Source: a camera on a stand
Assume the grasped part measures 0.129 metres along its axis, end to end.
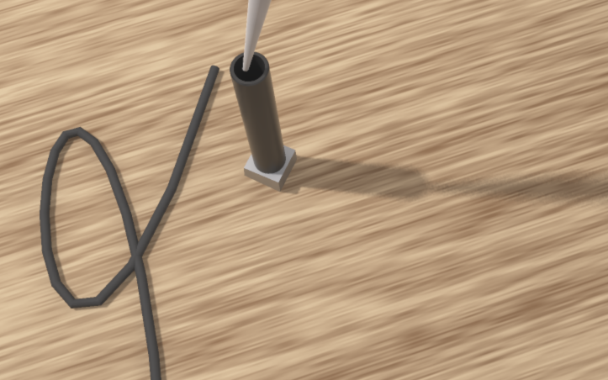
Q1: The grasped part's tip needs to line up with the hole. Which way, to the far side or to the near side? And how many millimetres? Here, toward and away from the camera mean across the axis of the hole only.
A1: far side, 1.3 mm
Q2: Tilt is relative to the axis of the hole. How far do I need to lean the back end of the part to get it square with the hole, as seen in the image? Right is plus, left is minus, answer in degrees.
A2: -14°
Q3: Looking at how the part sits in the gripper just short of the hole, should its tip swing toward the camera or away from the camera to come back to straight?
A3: Its tip should swing 2° away from the camera.
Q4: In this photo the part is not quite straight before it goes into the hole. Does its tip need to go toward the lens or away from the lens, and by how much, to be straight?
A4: Away from the lens, 2°
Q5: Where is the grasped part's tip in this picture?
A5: [245, 68]
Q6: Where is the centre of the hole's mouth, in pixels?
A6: [249, 67]
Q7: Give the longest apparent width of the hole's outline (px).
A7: 32 px
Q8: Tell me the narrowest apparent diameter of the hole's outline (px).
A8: 27 px
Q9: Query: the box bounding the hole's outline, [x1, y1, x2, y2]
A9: [233, 54, 264, 81]
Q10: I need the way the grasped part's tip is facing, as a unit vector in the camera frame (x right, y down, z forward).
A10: [-0.11, 0.47, 0.88]
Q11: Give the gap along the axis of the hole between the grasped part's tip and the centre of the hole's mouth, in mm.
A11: 2.0 mm
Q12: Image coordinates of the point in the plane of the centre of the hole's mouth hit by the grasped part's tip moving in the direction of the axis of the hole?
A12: [246, 72]
